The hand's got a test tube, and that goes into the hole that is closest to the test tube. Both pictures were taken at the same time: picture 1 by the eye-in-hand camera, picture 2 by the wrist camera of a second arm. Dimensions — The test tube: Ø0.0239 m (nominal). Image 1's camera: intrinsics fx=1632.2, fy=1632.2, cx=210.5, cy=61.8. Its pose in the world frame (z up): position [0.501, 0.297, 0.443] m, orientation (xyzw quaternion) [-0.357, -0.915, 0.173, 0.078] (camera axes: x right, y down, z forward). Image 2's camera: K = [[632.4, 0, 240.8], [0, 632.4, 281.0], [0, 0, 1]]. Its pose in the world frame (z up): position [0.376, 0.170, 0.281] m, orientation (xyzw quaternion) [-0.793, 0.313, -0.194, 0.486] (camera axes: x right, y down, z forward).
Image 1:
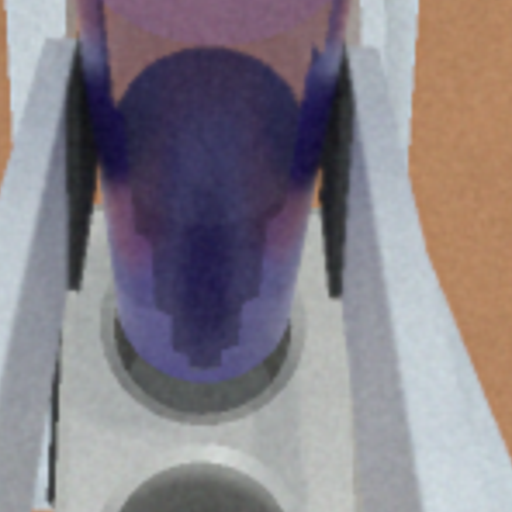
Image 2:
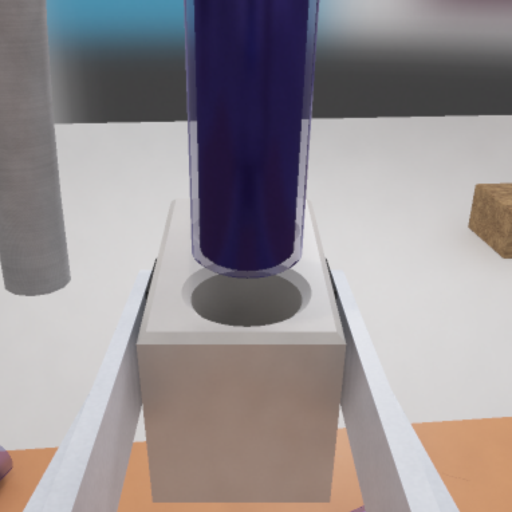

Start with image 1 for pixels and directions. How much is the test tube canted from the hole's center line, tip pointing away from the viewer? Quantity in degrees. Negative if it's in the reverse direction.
0

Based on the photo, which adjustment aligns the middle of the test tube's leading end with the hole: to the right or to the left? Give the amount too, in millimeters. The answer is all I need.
right, 0.1 mm

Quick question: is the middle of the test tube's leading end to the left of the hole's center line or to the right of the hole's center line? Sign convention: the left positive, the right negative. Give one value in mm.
0.1

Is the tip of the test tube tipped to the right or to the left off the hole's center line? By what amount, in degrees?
right, 1°

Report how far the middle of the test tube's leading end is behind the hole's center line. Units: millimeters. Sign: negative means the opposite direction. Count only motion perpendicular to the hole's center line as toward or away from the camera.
0.6

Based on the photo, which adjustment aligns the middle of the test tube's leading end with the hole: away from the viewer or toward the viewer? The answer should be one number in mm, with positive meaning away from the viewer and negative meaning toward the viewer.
-0.6
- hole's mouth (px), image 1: (203, 322)
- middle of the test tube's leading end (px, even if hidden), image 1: (204, 297)
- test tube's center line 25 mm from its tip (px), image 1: (206, 237)
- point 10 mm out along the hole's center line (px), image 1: (204, 301)
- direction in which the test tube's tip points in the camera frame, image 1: [-0.01, 0.43, 0.90]
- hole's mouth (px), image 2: (246, 290)
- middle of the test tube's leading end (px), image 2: (246, 253)
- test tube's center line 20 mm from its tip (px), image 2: (248, 165)
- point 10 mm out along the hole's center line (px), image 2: (246, 250)
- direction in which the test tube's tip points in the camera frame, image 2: [-0.01, 0.86, 0.51]
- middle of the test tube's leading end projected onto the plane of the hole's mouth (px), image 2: (246, 291)
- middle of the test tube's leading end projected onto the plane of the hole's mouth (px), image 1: (203, 317)

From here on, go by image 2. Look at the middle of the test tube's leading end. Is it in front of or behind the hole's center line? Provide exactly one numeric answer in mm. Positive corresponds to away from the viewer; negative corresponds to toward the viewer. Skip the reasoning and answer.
-0.6
